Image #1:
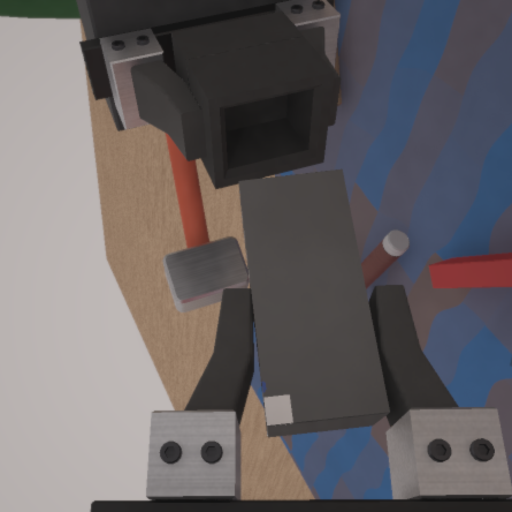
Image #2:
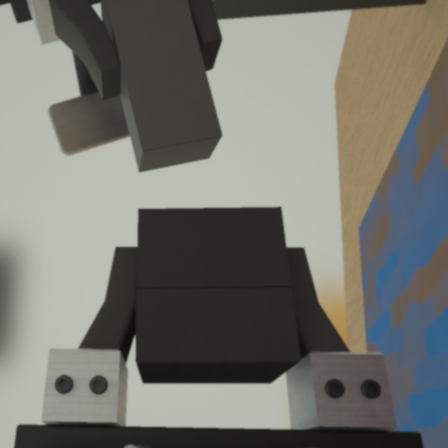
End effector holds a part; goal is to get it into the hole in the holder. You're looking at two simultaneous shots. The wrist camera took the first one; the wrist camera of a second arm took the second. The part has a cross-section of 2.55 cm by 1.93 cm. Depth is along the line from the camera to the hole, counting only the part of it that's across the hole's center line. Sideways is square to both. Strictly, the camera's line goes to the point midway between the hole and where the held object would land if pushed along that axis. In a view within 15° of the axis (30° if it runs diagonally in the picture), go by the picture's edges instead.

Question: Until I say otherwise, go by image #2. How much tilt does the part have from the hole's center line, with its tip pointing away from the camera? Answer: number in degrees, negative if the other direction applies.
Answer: 18.0
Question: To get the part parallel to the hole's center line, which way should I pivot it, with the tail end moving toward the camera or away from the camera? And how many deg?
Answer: away, 18.0 degrees
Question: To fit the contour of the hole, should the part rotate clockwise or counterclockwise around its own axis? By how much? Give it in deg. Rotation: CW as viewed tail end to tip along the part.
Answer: clockwise, 5.0 degrees
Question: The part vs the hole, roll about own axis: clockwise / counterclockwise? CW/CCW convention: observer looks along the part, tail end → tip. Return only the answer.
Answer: counterclockwise
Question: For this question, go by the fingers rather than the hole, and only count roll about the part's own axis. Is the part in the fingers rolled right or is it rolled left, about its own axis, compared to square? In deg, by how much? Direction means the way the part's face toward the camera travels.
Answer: left, 0.1 degrees
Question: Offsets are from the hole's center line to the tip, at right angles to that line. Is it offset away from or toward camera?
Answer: Away
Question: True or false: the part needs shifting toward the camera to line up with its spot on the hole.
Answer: True
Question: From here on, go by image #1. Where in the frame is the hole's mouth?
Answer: [271, 134]
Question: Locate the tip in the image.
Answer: [288, 195]
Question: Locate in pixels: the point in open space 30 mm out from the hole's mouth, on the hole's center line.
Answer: [312, 197]
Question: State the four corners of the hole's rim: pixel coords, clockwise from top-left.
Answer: [226, 112], [316, 92], [311, 153], [229, 173]
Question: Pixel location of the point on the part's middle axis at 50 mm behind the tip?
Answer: [317, 384]
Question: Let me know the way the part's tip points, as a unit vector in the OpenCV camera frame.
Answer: [-0.10, -0.93, 0.34]
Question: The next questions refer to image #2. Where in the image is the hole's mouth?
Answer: [204, 234]
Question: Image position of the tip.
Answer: [178, 155]
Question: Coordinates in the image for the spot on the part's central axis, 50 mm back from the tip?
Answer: [143, 15]
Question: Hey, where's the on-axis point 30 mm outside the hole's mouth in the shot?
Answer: [200, 150]
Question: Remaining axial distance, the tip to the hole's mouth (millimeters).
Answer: 30.4 mm
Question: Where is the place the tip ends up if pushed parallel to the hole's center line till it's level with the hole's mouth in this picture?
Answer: [180, 239]
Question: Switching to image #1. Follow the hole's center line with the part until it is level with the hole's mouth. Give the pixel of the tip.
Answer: [249, 130]
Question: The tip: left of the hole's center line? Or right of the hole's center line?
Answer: left
